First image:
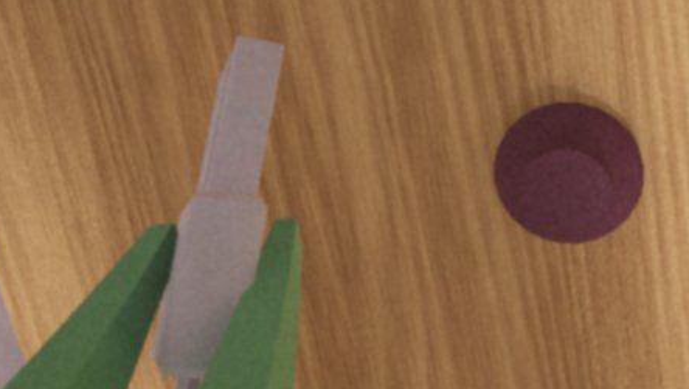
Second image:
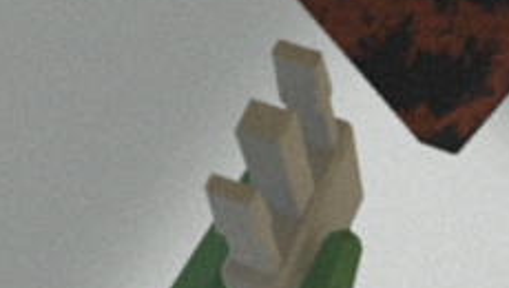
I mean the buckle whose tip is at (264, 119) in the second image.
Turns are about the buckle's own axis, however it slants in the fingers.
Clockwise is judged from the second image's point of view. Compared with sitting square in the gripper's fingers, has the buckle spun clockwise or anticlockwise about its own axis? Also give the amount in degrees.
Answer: 25° anticlockwise
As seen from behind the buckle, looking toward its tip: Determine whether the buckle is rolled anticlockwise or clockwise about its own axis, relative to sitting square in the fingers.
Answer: clockwise
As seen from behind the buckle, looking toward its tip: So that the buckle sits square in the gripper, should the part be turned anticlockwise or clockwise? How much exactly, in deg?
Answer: 25° anticlockwise
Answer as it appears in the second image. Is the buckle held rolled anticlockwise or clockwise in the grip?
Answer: anticlockwise
